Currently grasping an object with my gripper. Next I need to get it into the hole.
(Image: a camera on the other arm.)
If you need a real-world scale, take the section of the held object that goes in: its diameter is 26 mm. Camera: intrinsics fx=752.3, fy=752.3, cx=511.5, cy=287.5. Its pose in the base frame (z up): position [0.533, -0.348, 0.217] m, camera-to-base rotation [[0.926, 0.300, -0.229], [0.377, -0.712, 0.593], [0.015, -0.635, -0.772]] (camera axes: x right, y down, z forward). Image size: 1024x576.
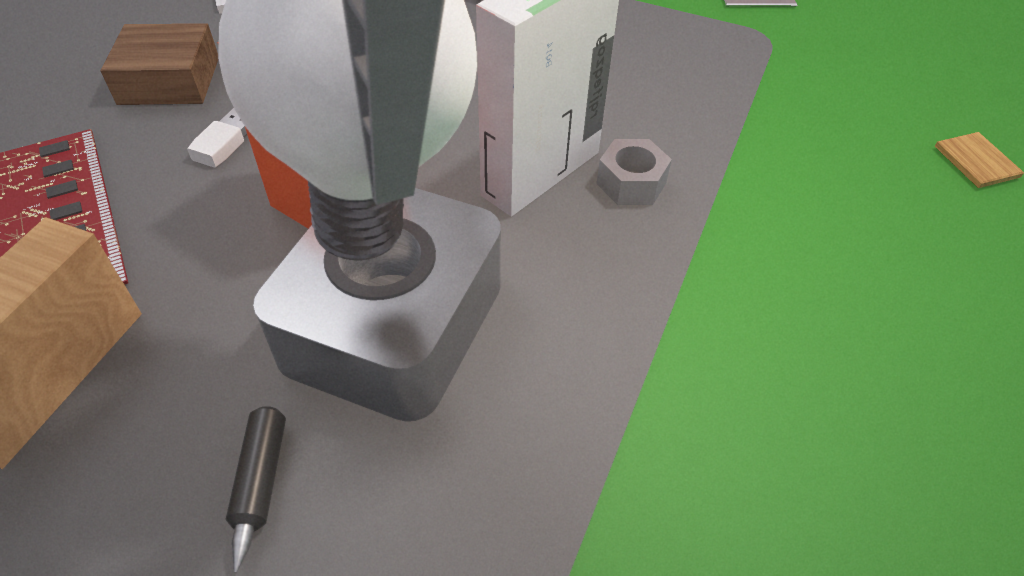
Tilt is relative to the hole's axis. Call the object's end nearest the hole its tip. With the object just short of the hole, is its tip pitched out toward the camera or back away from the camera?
Back away from the camera
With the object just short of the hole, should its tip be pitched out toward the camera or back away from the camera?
Out toward the camera
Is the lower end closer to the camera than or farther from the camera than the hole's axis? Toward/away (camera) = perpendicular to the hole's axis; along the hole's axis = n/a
closer
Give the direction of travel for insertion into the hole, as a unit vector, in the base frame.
[0.00, 0.00, -1.00]
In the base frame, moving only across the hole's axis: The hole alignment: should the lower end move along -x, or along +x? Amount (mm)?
-x, 4 mm
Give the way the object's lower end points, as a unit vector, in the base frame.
[-0.14, 0.00, -0.99]
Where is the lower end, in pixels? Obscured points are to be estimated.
(358, 228)
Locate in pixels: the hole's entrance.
(379, 254)
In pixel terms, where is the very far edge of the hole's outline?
(374, 226)
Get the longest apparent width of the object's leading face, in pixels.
83 px
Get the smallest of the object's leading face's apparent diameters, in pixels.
61 px
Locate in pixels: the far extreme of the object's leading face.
(352, 198)
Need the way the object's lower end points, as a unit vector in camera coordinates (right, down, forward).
[-0.14, 0.59, 0.80]
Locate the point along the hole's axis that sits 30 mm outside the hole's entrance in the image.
(367, 187)
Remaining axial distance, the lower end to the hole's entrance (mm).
27 mm
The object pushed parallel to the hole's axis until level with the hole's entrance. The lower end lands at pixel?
(370, 286)
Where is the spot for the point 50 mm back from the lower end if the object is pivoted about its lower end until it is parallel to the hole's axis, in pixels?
(328, 82)
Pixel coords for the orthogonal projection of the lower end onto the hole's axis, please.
(369, 195)
